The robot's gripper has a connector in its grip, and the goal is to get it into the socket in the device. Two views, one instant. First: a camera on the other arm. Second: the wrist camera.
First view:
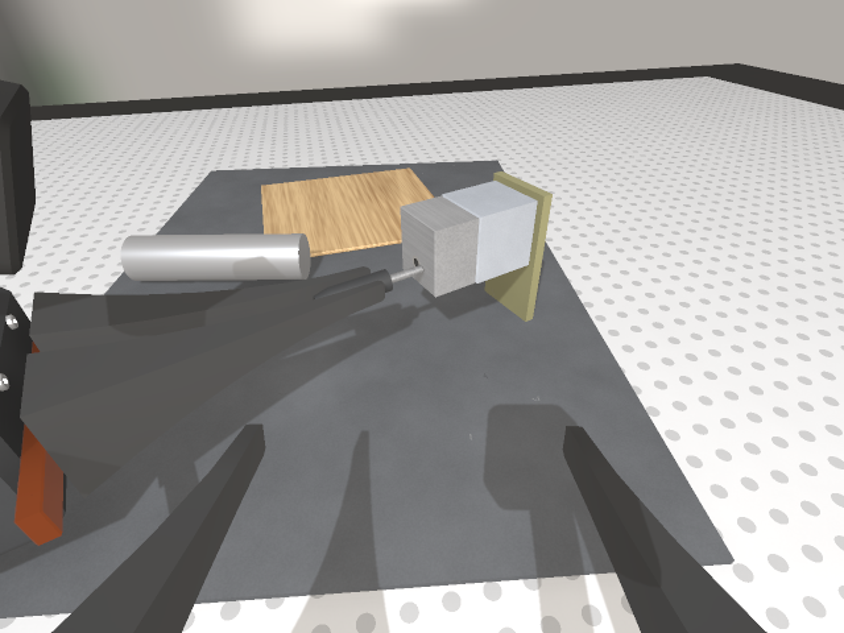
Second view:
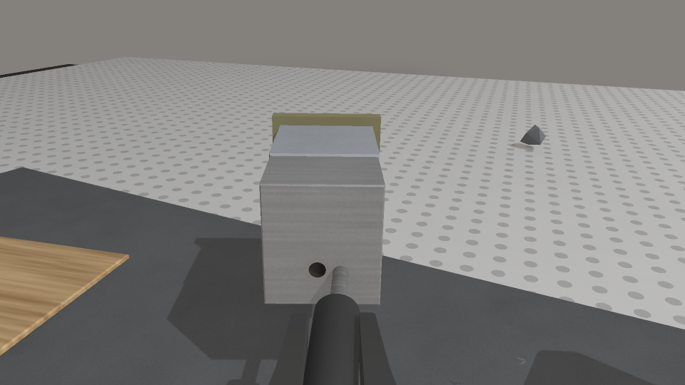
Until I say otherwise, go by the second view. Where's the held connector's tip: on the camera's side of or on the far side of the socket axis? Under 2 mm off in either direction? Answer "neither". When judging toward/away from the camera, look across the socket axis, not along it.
neither
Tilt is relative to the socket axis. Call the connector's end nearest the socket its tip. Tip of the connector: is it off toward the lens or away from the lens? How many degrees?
Toward the lens, 2°
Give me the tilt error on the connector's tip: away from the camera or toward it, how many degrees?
Toward the camera, 2°
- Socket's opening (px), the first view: (416, 262)
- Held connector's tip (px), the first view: (422, 268)
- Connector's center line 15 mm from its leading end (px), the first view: (393, 278)
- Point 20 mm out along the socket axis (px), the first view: (379, 274)
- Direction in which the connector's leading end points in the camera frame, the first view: [0.88, -0.32, 0.35]
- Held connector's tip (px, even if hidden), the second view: (340, 271)
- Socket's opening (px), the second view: (317, 269)
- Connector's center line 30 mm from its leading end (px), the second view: (333, 347)
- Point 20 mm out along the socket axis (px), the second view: (314, 314)
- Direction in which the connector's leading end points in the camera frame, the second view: [0.05, -0.38, 0.92]
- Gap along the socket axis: 0.2 mm
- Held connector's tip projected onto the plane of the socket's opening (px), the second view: (340, 270)
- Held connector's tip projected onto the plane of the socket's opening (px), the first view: (422, 268)
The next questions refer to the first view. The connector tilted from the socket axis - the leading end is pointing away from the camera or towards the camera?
Towards
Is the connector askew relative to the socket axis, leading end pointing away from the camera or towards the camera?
Towards
